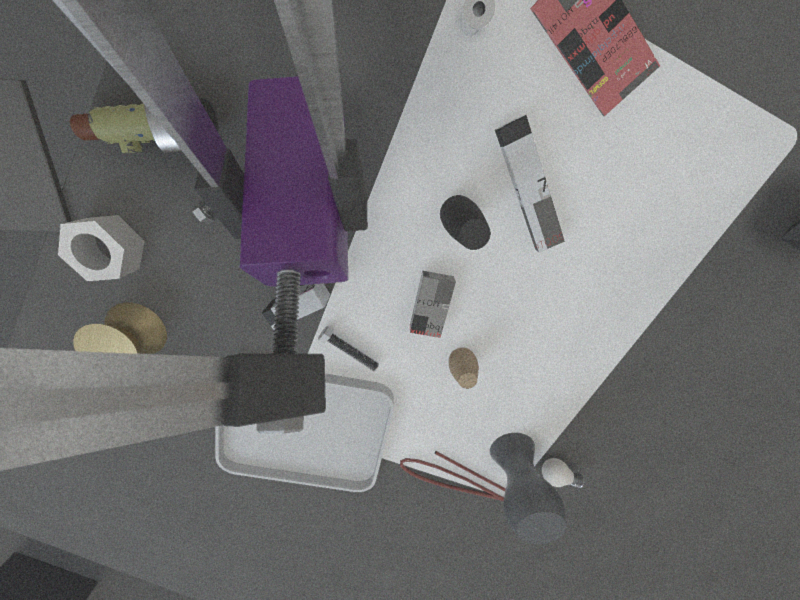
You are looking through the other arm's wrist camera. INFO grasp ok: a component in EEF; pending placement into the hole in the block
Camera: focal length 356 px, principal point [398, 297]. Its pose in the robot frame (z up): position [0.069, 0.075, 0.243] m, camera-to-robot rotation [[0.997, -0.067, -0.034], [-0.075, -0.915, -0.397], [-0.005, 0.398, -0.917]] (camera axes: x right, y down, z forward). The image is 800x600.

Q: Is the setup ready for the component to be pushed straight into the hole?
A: No. Swing the component's tail end 2.2° right and 3.0° farther from the camera, pivoting on its tip. Shift the component 10 mm right and 7 mm farther from the camera. Then push it straight in.
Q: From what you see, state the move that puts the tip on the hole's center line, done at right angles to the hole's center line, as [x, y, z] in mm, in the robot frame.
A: [7.1, -5.6, -7.5]
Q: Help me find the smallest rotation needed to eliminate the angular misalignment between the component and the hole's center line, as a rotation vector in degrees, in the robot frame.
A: [3, 1, 1]
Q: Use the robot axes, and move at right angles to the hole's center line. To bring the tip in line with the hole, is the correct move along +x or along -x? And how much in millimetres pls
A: +x, 7 mm
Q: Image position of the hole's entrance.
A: [317, 274]
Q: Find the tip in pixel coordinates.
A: [289, 273]
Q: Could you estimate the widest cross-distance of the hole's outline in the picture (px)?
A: 26 px
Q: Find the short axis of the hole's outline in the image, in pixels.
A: 8 px
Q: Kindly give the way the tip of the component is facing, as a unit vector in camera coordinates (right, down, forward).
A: [-0.03, -0.96, 0.29]
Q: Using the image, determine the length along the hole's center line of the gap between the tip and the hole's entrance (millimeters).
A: 2 mm
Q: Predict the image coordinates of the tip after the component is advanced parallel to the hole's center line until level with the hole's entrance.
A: [289, 268]
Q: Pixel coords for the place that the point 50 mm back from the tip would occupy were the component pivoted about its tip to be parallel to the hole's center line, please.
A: [286, 427]
